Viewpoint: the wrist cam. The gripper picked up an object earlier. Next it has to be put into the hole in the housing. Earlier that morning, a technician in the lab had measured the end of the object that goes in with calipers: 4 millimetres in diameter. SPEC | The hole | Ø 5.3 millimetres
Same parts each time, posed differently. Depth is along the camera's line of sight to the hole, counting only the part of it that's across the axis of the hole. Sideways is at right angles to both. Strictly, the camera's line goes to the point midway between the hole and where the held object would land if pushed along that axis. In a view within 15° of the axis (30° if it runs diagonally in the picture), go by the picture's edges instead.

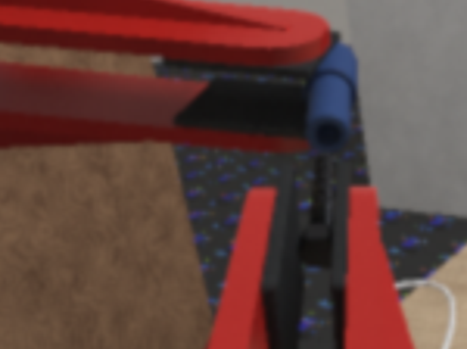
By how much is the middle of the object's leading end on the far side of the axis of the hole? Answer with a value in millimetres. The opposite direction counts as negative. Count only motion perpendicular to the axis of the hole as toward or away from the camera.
0.0
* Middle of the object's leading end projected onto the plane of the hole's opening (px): (327, 134)

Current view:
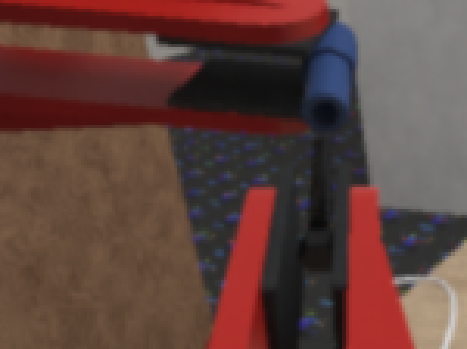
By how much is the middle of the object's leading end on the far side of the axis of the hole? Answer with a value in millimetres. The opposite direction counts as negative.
1.9
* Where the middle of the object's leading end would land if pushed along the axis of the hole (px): (325, 122)

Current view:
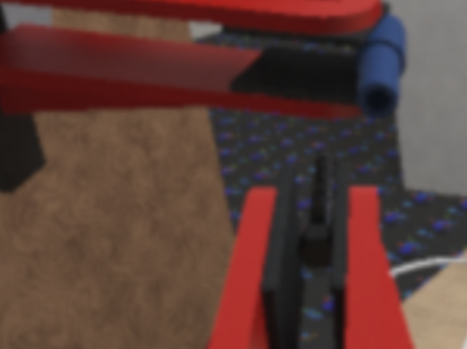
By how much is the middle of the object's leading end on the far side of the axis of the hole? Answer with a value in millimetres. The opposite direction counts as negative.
3.1
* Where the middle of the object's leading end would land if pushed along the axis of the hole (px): (333, 109)

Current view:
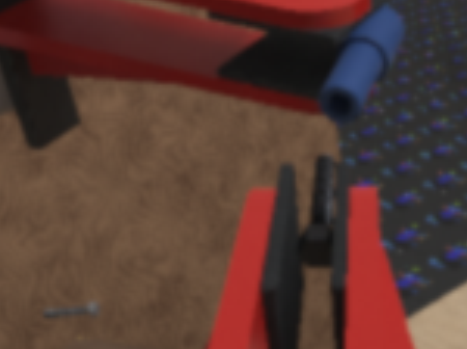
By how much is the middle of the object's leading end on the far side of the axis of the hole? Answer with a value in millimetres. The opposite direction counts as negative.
2.6
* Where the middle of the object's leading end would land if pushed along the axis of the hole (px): (345, 121)

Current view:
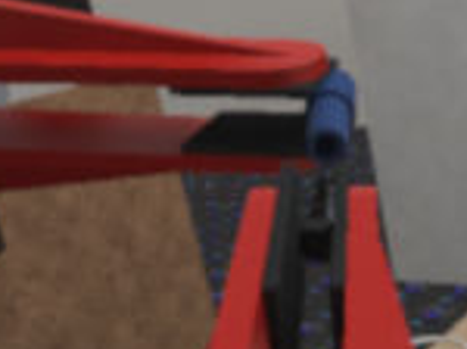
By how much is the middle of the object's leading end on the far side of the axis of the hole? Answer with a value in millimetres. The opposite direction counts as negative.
1.1
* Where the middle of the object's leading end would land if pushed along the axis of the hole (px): (329, 152)

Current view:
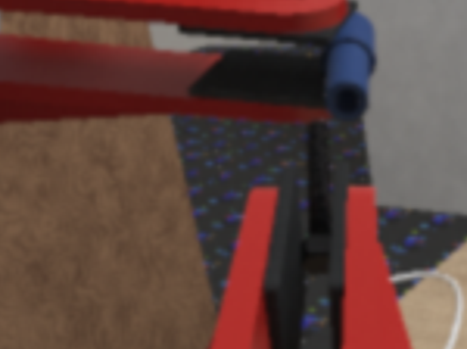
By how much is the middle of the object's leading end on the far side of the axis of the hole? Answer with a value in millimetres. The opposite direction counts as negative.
-0.7
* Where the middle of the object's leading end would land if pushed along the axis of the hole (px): (320, 95)

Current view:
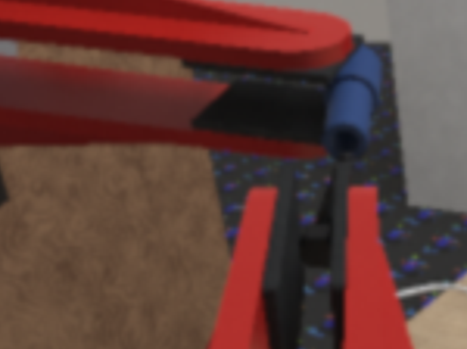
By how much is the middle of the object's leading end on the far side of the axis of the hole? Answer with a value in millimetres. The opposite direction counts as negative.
0.9
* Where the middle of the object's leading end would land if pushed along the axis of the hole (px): (349, 147)

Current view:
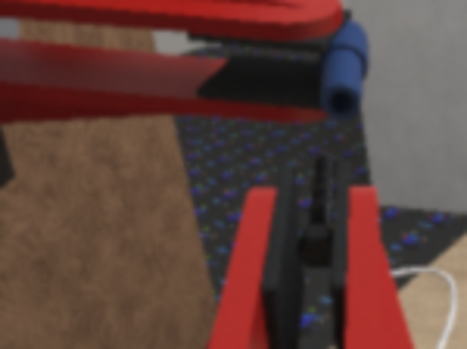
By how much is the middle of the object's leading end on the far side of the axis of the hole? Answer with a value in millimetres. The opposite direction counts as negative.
-0.2
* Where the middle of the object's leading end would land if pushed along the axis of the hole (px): (330, 101)
